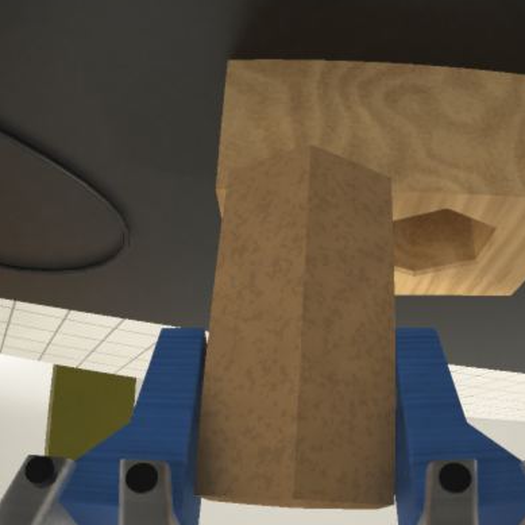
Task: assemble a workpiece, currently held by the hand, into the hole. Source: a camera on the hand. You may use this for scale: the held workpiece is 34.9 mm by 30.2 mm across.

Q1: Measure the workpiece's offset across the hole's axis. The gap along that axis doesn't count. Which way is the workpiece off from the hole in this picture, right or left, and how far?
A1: Left, 25.5 mm

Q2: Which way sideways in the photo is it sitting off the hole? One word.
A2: left

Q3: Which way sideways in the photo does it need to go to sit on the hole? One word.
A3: right

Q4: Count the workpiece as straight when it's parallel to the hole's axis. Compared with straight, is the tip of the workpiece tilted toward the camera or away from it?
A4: The tip is tilted 2° away from the camera.

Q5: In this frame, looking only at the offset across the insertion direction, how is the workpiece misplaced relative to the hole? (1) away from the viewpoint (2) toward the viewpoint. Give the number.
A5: 2

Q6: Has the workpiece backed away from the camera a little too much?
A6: No

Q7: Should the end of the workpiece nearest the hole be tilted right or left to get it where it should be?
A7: left
